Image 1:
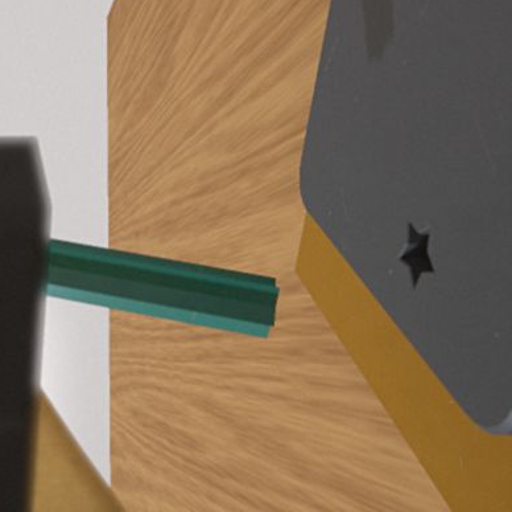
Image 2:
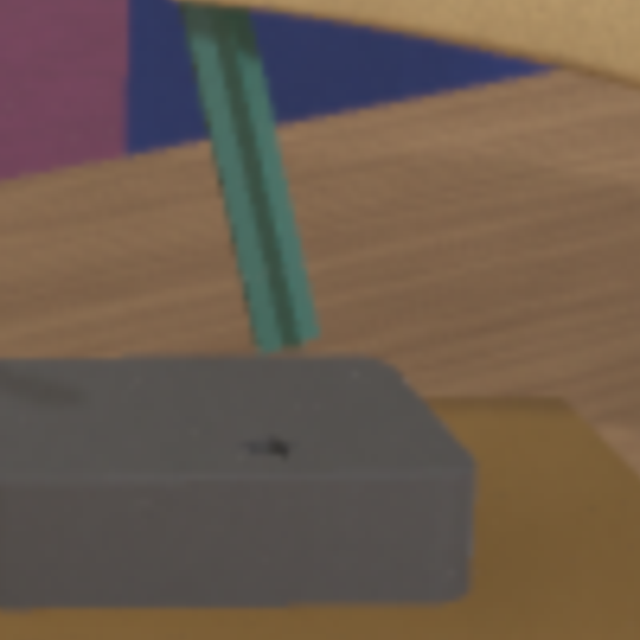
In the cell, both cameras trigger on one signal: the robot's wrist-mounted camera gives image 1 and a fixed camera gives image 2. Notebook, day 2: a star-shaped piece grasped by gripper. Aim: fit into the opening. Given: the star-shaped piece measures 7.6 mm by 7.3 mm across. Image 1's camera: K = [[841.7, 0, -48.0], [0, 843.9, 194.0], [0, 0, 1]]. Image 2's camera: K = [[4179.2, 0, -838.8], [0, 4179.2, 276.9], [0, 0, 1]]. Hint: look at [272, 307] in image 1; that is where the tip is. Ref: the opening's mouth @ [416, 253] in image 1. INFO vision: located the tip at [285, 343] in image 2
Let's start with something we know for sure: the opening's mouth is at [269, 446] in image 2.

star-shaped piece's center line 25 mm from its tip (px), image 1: [71, 270]
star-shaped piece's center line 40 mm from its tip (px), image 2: [213, 13]
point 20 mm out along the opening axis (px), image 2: [277, 284]
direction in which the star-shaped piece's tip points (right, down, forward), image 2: [0.26, 0.95, 0.19]
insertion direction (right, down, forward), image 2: [0.03, 0.96, 0.26]
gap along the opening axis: 15 mm
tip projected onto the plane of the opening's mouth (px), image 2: [280, 467]
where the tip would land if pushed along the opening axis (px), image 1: [398, 310]

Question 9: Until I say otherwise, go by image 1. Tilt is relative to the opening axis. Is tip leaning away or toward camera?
toward

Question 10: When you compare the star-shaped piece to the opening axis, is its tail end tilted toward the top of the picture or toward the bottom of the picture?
up

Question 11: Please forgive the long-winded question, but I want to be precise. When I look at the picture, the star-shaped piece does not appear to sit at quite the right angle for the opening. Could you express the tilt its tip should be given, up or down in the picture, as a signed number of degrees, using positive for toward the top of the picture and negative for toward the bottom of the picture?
+9°

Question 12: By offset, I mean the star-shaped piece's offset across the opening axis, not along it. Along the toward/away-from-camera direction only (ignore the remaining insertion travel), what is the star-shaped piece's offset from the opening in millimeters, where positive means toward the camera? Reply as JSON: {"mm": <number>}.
{"mm": -5}

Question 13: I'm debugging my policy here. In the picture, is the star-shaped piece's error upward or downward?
Downward

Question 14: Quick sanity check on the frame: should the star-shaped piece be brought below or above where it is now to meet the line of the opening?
Above

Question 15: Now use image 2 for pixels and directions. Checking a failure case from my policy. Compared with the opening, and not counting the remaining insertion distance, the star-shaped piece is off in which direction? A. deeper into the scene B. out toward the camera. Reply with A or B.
B

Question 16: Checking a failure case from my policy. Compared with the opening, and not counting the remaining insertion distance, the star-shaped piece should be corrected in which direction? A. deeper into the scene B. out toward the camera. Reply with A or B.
A

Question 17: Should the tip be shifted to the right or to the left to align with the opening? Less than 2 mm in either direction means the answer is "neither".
neither

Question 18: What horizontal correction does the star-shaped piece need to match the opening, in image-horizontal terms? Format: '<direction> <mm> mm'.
left 1 mm
